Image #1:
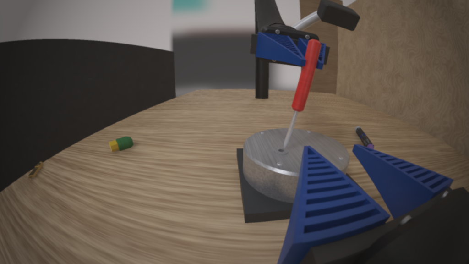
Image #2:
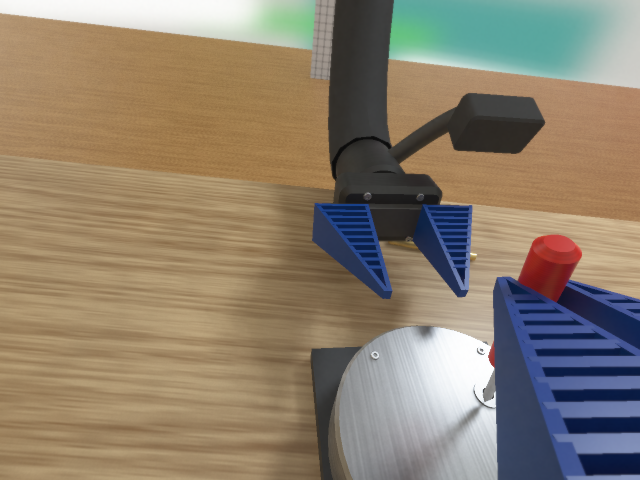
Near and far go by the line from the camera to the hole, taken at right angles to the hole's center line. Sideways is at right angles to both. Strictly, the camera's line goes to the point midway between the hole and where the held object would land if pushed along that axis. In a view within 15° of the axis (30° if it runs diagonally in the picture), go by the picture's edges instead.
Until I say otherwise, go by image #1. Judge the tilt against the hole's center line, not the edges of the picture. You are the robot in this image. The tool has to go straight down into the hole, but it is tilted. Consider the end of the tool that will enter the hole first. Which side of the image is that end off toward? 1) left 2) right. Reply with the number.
1

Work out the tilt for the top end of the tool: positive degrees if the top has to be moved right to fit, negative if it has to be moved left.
-13.1°

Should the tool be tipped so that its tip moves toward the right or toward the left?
Its tip should move toward the right.

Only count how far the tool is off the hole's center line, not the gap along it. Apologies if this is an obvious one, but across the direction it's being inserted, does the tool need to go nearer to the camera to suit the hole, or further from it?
nearer

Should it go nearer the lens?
Yes

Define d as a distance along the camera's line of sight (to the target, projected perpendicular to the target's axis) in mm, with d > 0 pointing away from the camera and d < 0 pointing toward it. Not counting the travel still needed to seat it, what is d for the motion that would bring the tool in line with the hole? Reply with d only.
-4.3

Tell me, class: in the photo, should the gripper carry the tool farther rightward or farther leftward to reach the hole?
It should carry it farther leftward.
